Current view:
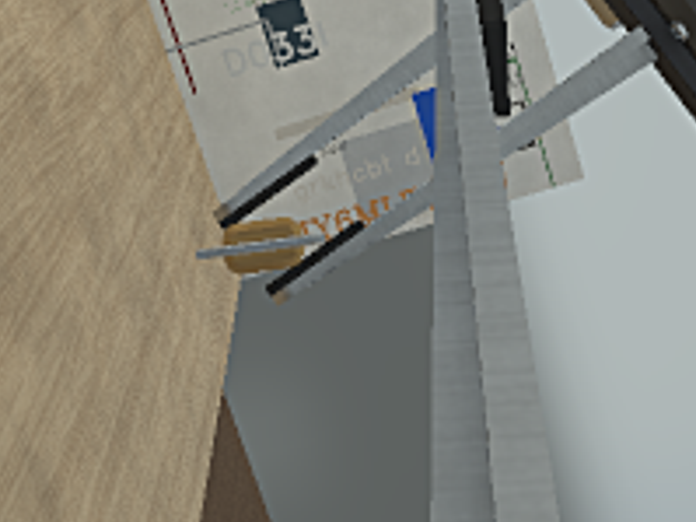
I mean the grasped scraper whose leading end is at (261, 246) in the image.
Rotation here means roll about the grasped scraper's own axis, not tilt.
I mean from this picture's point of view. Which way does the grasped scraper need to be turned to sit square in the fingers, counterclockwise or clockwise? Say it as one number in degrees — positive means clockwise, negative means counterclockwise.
-28.2
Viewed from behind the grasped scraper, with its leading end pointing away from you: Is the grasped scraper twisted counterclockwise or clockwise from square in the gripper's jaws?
Counterclockwise
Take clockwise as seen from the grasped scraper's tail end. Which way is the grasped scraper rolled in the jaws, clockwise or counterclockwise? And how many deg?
28.2 deg counterclockwise
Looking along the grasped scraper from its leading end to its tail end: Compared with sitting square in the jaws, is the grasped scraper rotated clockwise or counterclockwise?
Clockwise
